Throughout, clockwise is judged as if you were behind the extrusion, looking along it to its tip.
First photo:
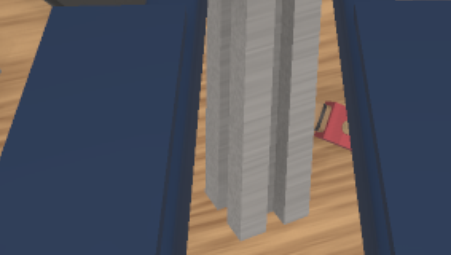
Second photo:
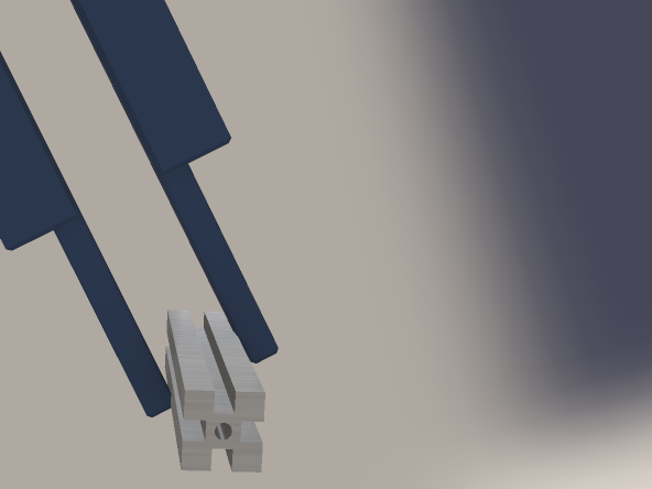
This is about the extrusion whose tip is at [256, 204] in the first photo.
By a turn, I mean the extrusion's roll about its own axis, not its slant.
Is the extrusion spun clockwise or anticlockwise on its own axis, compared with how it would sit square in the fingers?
Anticlockwise
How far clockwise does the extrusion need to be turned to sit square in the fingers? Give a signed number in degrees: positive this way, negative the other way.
29
